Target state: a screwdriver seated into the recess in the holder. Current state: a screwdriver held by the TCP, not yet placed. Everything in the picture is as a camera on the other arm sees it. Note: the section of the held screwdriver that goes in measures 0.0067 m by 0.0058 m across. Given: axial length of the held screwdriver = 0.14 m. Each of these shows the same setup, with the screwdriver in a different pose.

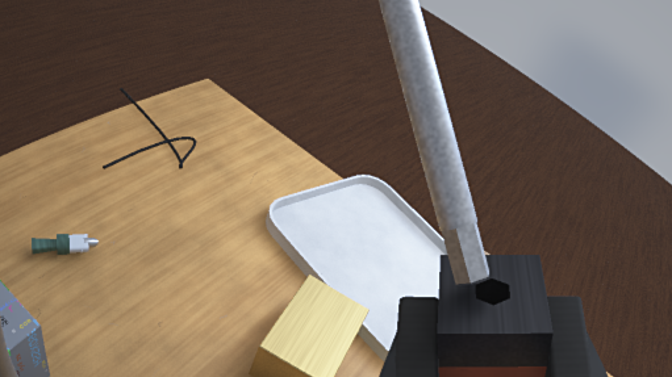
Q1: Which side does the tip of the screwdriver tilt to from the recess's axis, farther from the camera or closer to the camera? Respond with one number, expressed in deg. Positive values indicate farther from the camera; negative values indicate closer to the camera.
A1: -30
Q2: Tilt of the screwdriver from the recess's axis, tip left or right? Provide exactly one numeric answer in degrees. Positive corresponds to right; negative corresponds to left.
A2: 17
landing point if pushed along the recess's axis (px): (473, 291)
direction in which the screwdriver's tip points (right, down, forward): [0.26, 0.96, 0.14]
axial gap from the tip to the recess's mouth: 2.6 mm

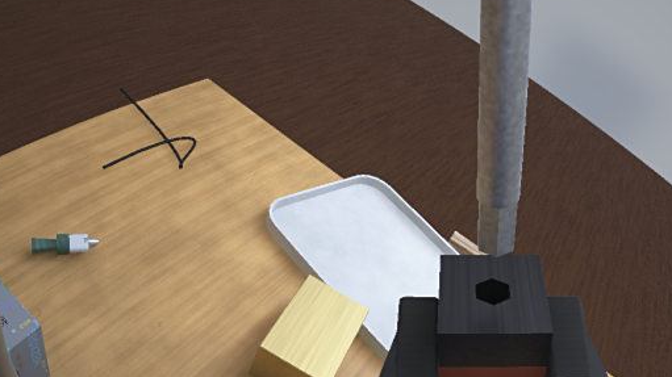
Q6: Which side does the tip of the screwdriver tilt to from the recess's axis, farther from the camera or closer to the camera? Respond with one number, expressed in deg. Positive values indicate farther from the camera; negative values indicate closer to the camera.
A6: 0
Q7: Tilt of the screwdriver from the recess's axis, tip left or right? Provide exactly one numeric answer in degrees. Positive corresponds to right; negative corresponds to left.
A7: 0
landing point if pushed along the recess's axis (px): (492, 291)
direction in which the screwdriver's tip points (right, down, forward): [0.00, 0.77, 0.63]
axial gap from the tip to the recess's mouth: 10.4 mm

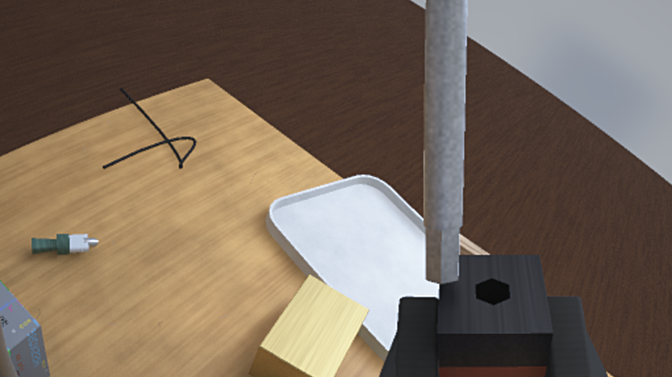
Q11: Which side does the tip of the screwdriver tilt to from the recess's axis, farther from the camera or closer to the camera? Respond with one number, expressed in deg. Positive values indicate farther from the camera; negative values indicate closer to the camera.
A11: -20
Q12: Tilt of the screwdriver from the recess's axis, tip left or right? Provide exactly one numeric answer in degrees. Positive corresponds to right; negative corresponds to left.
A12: -1
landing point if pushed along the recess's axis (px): (442, 286)
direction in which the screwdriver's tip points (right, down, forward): [-0.02, 0.94, 0.33]
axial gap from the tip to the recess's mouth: 2.1 mm

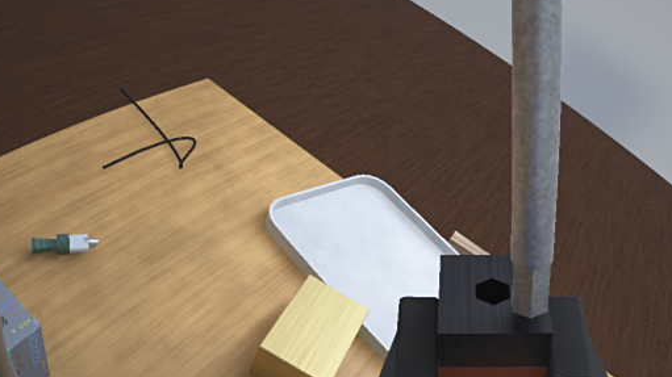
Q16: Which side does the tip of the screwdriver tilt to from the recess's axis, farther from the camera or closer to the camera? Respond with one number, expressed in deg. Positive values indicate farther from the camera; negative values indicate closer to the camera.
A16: -7
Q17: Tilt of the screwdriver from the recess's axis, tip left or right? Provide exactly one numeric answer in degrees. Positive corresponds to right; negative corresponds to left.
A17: 3
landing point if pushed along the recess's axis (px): (528, 315)
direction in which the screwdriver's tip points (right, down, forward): [0.04, 0.85, 0.53]
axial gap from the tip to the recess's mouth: 2.0 mm

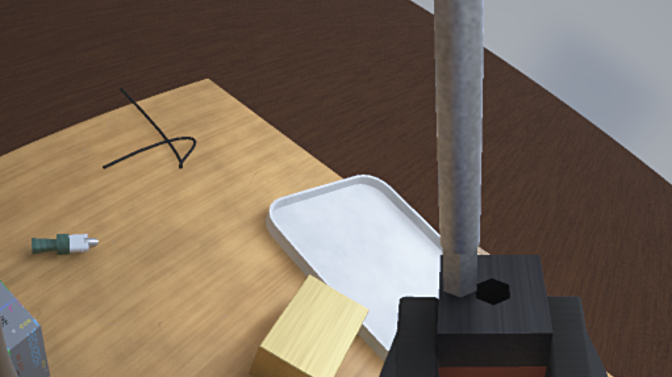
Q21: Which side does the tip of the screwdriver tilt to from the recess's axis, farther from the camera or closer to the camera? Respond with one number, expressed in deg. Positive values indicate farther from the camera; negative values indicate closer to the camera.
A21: -2
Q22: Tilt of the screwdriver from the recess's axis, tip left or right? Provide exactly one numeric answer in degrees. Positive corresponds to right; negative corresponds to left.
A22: 0
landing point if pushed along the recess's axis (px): (460, 287)
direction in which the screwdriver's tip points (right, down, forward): [0.00, 0.79, 0.61]
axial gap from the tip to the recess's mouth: 0.2 mm

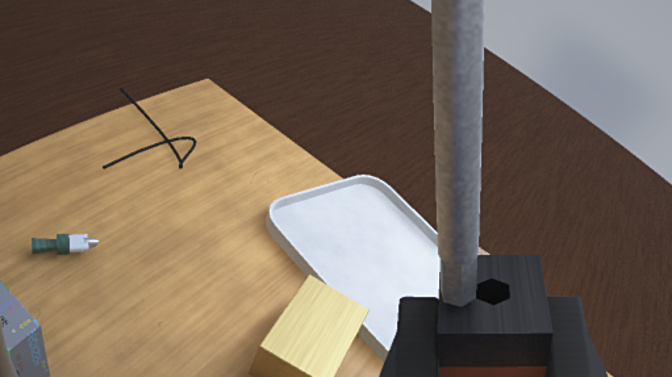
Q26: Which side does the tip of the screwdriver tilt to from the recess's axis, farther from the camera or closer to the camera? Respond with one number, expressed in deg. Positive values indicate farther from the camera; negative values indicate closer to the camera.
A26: 0
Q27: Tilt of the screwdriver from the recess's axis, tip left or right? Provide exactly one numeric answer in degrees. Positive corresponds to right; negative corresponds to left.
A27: 0
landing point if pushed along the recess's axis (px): (458, 297)
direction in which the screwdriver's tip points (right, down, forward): [0.00, 0.77, 0.63]
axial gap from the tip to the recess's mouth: 0.5 mm

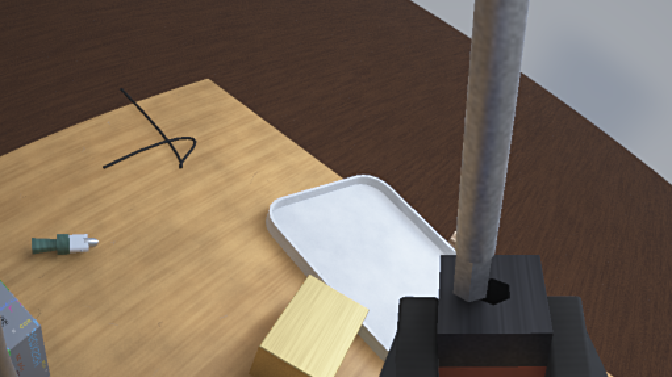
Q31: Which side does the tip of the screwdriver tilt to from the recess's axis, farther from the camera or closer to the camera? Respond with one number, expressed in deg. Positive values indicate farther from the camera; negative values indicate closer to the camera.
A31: 3
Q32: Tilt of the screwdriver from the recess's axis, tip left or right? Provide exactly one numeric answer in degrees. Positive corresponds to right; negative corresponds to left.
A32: -4
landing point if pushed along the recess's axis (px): (470, 291)
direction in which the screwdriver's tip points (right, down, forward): [-0.06, 0.73, 0.68]
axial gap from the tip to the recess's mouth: 0.4 mm

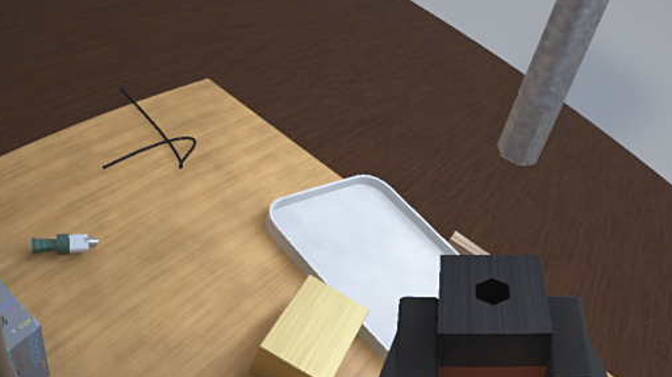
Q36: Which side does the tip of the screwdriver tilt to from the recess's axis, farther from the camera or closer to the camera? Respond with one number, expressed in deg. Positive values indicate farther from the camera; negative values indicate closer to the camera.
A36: -3
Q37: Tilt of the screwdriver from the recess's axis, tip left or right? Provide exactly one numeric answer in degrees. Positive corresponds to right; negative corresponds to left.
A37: -18
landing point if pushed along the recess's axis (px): (506, 280)
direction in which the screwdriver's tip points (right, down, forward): [-0.31, 0.75, 0.58]
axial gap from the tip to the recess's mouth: 25.9 mm
